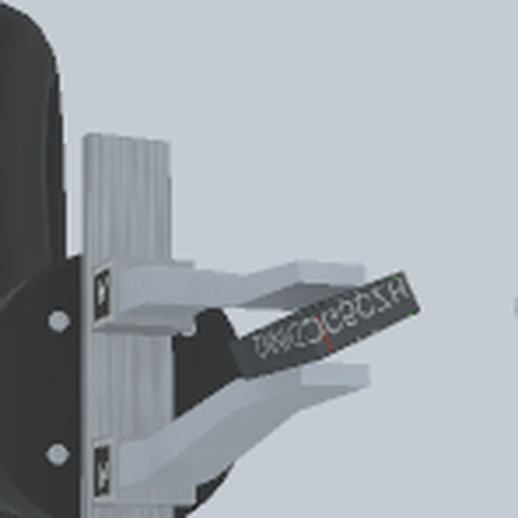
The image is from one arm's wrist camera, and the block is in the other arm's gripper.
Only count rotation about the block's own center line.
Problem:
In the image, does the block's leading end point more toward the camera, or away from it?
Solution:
toward

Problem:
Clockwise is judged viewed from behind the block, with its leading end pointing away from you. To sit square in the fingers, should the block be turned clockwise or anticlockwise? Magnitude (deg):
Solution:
anticlockwise, 25 deg

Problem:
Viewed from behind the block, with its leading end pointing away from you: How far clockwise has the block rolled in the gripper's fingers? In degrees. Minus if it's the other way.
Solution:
25
